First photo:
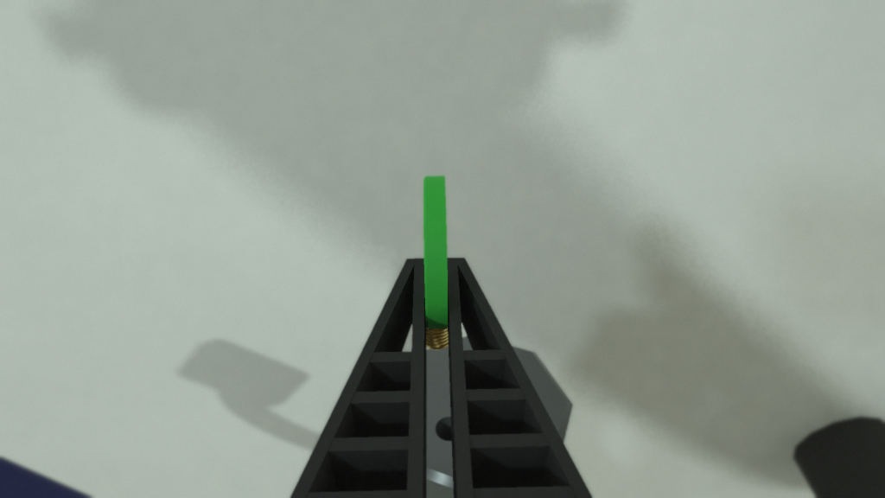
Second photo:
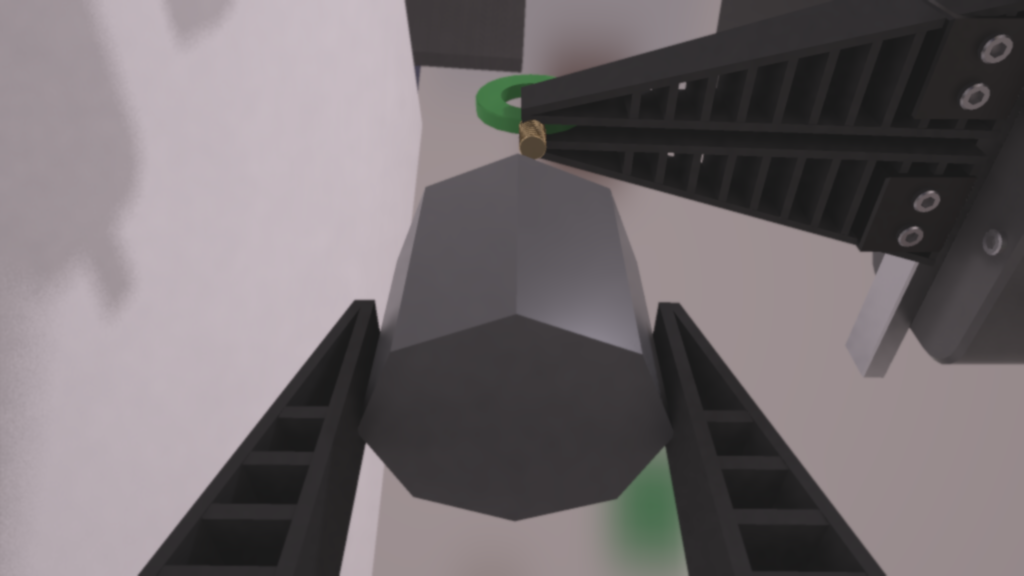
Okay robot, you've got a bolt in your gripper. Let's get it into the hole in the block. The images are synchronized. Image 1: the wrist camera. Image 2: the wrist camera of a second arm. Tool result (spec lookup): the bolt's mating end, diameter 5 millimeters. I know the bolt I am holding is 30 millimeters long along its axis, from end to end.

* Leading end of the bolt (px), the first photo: (437, 339)
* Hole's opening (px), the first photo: (449, 428)
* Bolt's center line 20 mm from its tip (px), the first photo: (435, 248)
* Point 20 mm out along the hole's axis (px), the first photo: (449, 361)
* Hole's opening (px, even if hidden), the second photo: (554, 226)
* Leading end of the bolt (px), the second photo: (532, 148)
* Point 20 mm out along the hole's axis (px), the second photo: (549, 163)
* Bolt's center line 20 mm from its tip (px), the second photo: (531, 101)
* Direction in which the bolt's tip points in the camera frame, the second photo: [-0.01, 0.63, -0.77]
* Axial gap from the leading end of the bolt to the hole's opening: 21.9 mm
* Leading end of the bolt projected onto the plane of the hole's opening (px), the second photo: (534, 216)
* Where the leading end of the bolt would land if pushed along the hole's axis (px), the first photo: (438, 414)
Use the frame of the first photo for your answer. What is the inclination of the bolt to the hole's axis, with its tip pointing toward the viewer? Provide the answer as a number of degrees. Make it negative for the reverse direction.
0.0
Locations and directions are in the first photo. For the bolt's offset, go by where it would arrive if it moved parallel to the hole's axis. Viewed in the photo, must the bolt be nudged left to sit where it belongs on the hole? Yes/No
No
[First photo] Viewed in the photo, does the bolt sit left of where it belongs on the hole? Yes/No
Yes
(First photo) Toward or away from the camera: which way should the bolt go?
Toward the camera
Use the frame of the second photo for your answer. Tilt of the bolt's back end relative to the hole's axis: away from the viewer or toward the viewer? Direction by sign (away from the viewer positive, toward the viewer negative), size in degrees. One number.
0.0
